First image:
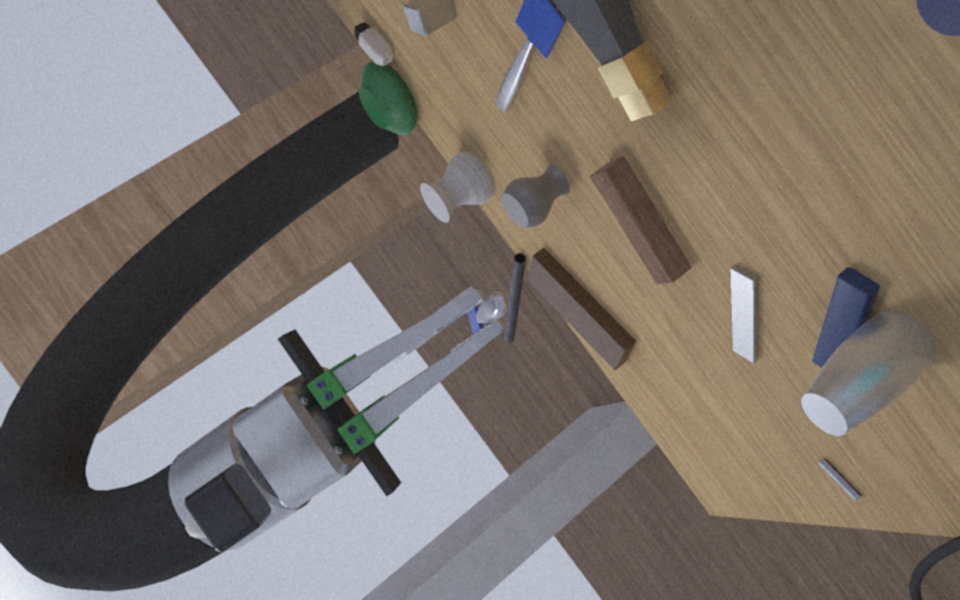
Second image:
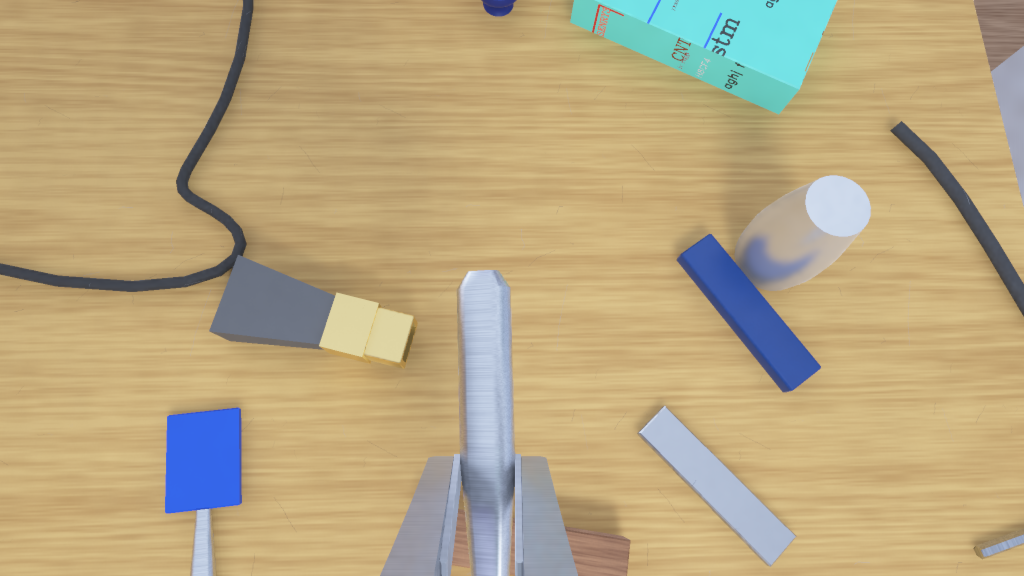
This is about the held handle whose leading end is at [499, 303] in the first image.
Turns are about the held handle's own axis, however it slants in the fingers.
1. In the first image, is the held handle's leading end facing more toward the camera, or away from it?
toward
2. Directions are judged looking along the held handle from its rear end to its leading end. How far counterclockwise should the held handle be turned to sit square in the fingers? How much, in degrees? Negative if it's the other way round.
-20
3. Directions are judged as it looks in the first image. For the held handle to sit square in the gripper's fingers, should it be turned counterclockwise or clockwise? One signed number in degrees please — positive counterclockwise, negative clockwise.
20
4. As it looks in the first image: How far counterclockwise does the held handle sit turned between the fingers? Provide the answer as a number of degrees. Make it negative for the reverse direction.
-20
